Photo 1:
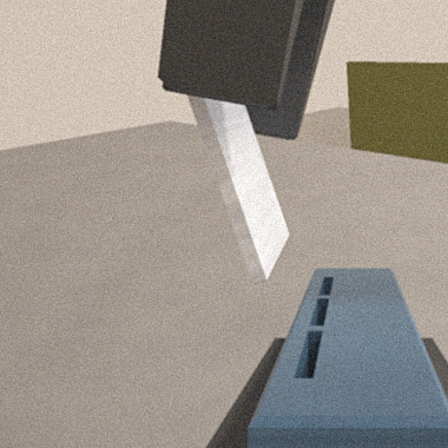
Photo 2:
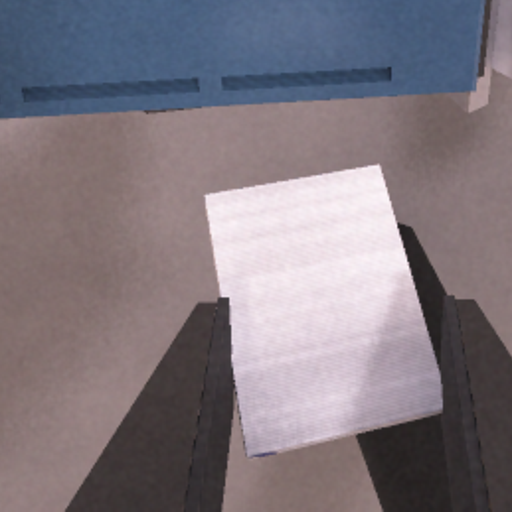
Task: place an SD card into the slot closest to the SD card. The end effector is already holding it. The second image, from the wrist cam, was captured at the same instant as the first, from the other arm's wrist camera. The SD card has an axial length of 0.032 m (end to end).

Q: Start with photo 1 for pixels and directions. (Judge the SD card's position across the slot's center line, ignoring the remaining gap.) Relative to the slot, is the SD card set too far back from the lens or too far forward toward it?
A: Too far back from the lens, 3.5 mm.
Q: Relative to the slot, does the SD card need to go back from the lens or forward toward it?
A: Forward toward the lens, 3.5 mm.
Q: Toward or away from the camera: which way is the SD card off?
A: Away from the camera
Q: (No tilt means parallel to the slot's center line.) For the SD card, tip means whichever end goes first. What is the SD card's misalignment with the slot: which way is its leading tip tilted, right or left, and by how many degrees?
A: Right, 19 degrees
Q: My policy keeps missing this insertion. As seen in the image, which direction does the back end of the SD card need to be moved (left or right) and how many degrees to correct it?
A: Right, 19 degrees
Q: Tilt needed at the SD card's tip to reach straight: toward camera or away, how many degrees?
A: Toward, 7°
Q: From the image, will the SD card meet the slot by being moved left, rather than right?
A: No
